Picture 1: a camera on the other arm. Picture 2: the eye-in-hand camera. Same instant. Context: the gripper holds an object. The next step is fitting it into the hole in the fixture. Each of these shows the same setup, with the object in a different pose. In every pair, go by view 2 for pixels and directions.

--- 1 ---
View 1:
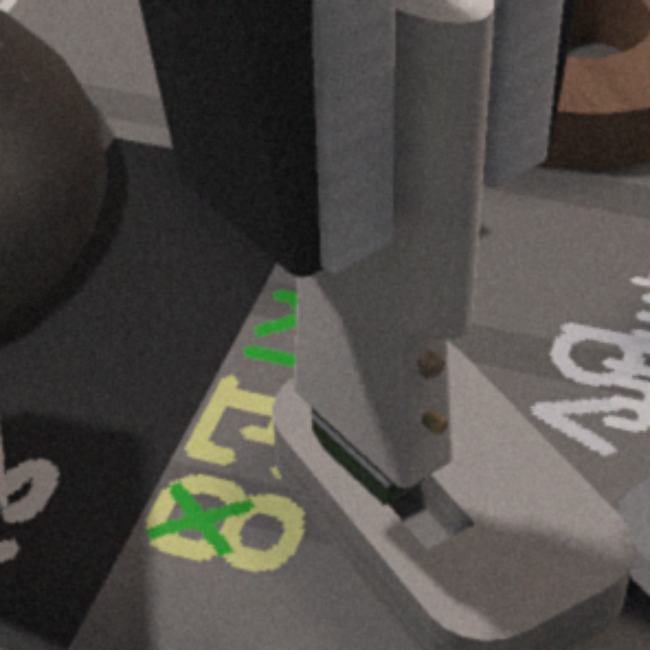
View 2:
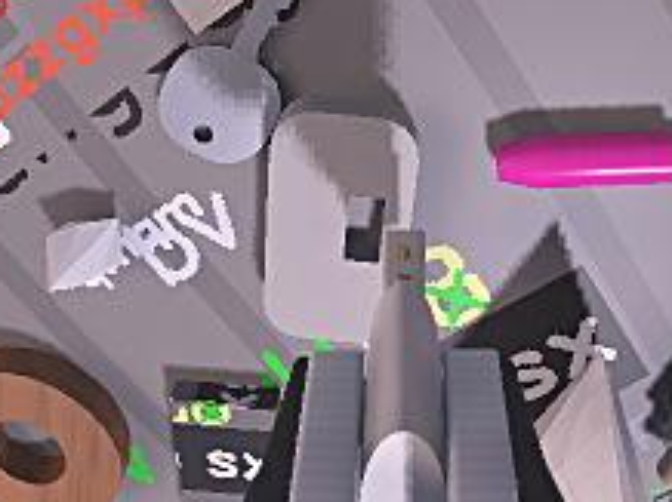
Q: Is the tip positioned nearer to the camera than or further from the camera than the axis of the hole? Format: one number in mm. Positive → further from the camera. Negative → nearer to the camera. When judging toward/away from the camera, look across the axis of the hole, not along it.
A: -0.6

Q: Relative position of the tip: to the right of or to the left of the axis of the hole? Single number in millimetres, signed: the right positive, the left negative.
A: 7.6

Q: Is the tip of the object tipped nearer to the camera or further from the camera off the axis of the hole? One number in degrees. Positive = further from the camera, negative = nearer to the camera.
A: 0

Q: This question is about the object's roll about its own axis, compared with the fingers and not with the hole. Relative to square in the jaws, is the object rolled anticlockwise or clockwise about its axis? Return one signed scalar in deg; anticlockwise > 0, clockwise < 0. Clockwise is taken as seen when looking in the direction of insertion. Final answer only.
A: 0

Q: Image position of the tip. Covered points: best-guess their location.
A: (403, 259)

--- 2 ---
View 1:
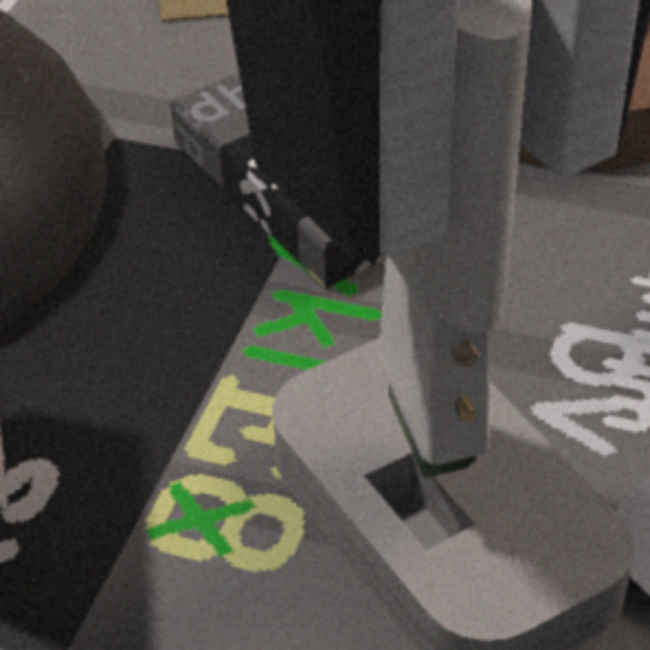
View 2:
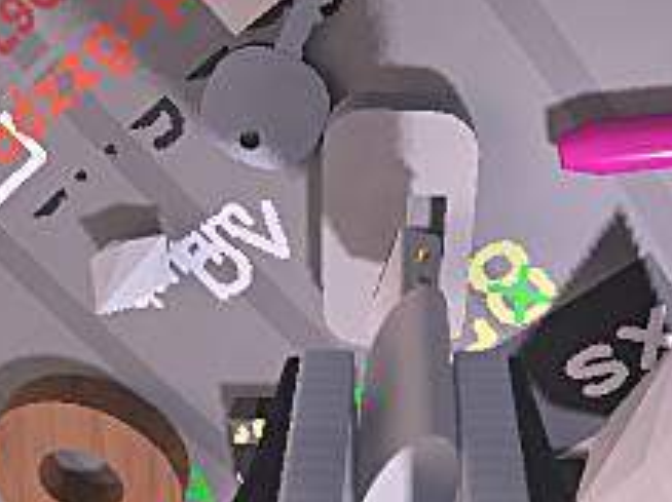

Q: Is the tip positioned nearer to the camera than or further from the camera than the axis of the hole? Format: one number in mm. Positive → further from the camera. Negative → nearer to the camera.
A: 3.2

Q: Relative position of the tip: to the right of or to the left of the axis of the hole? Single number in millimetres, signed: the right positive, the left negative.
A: -4.1

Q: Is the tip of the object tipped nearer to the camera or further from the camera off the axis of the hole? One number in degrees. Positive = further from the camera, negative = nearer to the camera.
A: 0

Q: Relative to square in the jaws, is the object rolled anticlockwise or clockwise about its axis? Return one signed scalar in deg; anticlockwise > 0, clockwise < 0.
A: -17

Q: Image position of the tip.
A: (403, 259)

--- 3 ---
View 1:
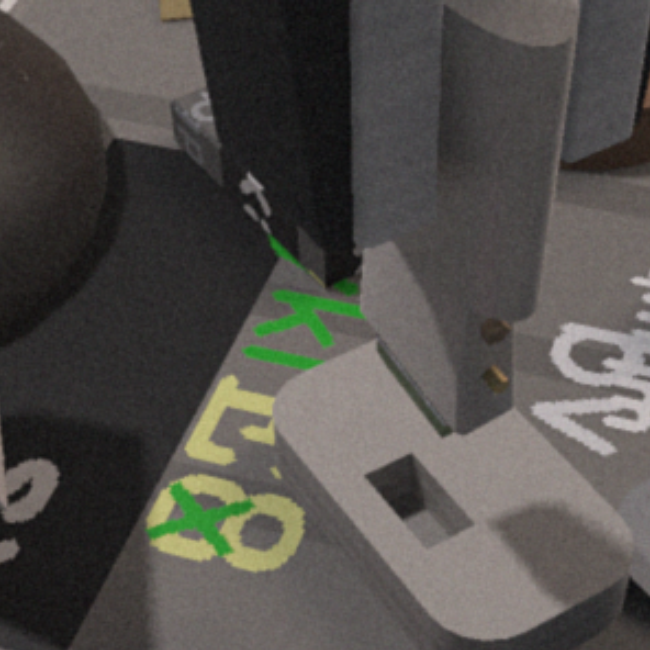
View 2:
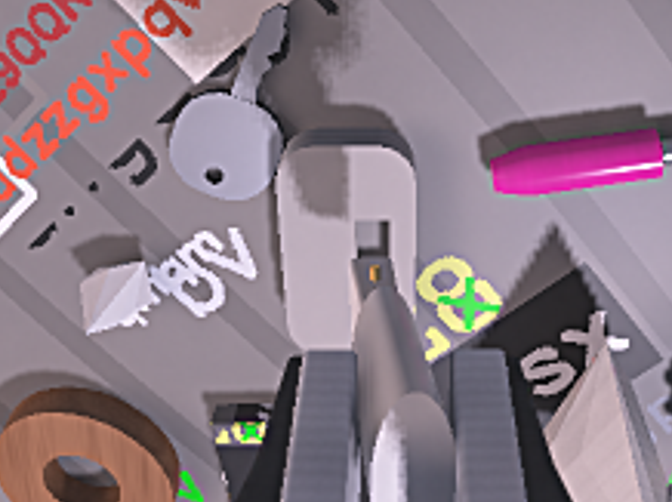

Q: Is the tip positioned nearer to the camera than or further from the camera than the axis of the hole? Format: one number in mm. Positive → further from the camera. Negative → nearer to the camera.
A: -2.0

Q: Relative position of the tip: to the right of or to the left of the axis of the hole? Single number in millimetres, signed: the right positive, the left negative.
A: -0.4

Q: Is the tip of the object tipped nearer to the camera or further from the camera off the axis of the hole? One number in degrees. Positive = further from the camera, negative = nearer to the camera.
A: 11

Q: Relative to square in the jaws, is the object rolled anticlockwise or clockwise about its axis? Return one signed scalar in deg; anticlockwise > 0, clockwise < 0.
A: 1

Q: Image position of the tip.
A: (368, 295)
